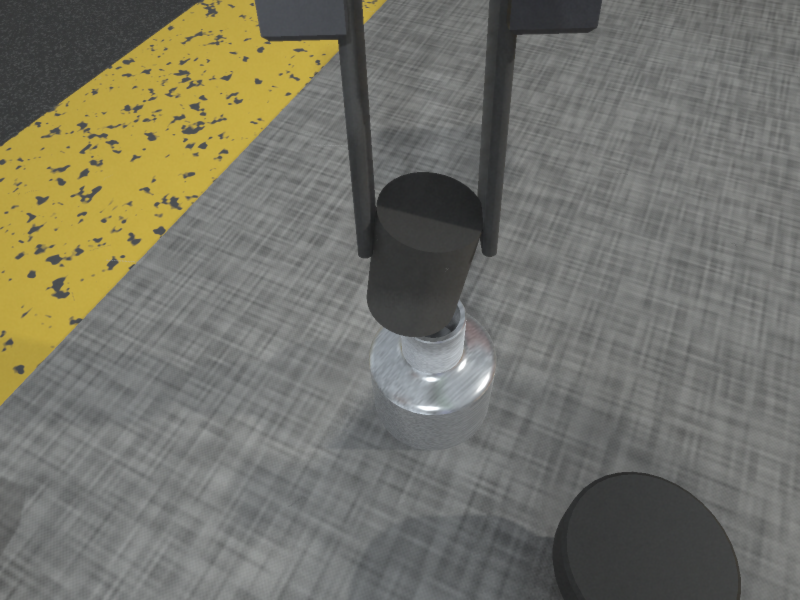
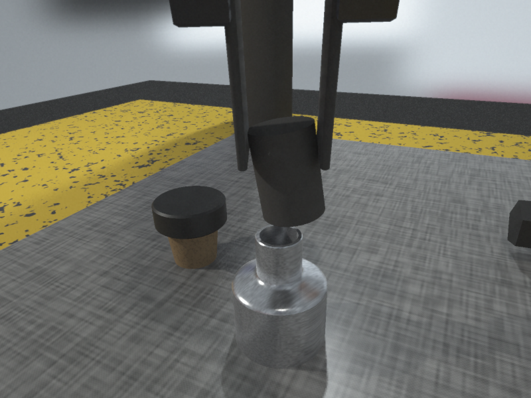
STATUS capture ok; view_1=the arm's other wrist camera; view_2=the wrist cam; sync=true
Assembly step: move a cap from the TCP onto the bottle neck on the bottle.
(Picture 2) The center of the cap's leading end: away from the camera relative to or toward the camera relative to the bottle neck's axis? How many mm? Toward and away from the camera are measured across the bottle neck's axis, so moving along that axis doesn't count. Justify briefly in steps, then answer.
Picture 2: lower end at (293, 211), bottle neck at (278, 234)
Picture 1: lower end at (411, 299), bottle neck at (433, 314)
Let g be the gap along the axis, d the offset away from picture 2's camera, and s the offset to the right in picture 2
s ≈ 5.4 mm
In picture 2 it looks 8.0 mm out along the axis: 0.86 g + 0.51 d - 0.01 s = 8.0
In picture 1 it looks 3.7 mm out along the axis: 0.57 g - 0.82 d - 0.01 s = 3.7
Solving: g = 8.6 mm, d = 1.4 mm
Final answer: Away, 1.4 mm

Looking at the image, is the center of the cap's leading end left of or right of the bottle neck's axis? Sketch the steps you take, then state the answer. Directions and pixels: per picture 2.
Lower end at (293, 211), bottle neck at (278, 234)
Gap along the axis ≈ 8.6 mm
Pushed straight on, it lands at (293, 232)
Its miss has a component of 15.0 px right
Scale that way ≈ 2.76 px/mm
Offset = 15.0 / 2.76 = 5.4 mm
Final answer: Right

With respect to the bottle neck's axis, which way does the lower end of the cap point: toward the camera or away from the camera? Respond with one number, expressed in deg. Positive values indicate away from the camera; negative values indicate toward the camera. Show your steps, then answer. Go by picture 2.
If it were straight, the cap would be seen about 63° from end-on
It's seen about 64° from end-on
Its tail end leans 64 - 63 = 1° away from the camera, so its lower end points toward the camera
Final answer: -1
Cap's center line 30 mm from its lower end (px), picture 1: (430, 215)
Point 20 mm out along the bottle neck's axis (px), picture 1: (434, 265)
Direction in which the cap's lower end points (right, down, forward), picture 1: [-0.11, 0.57, 0.81]
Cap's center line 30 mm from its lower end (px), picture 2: (280, 129)
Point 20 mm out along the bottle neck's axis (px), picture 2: (278, 183)
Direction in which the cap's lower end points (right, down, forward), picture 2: [0.17, 0.90, 0.40]
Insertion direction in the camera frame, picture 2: [0.03, 0.90, 0.43]
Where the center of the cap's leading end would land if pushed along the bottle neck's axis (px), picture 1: (412, 318)

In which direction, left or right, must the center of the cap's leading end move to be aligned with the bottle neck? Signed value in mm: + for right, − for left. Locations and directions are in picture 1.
+5.5
